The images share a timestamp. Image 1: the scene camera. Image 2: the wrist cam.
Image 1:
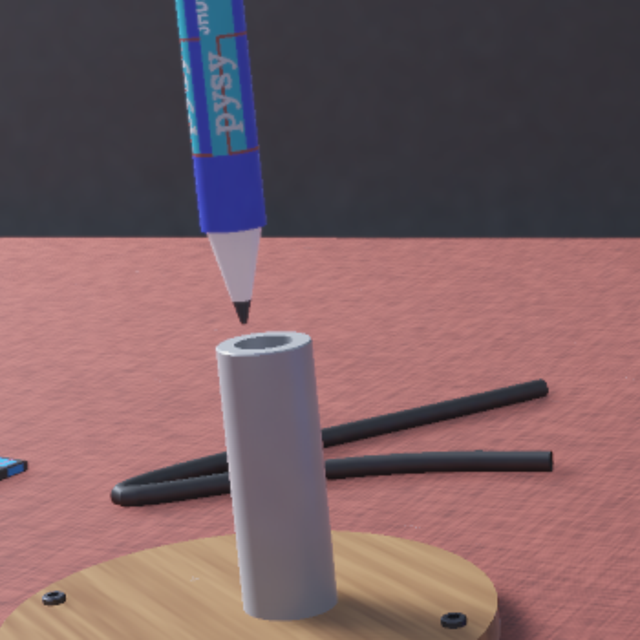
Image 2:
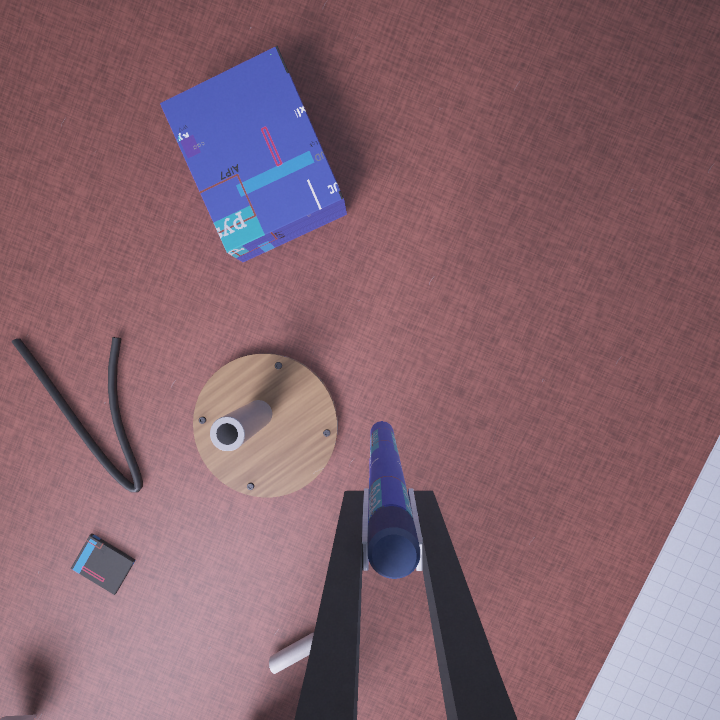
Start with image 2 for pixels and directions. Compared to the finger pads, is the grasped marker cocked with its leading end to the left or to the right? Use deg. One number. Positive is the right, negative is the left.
0

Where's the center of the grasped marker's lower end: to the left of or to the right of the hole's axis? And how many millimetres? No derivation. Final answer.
92.8 mm right

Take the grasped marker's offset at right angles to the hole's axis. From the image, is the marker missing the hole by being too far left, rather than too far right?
No

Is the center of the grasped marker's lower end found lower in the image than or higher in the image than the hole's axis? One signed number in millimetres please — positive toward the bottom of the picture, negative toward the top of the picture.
-12.3

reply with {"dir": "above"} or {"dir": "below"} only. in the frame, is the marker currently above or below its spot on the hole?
{"dir": "above"}

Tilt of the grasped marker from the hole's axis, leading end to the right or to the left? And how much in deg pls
0°
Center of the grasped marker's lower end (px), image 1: (244,323)
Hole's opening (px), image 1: (263,342)
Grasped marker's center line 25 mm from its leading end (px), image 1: (228,179)
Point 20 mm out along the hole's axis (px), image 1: (254,254)
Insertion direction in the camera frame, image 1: [0.10, 0.98, 0.14]
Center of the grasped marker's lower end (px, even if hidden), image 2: (381,424)
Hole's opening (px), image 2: (227,434)
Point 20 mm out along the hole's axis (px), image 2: (212,443)
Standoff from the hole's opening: 24.1 mm
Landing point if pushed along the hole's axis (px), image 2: (380,415)
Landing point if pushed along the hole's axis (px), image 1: (258,459)

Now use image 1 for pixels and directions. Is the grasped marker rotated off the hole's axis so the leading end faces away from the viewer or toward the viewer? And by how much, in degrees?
0°

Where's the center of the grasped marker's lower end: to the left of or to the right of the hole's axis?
Left

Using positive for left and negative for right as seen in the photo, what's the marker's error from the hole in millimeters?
+3.4 mm
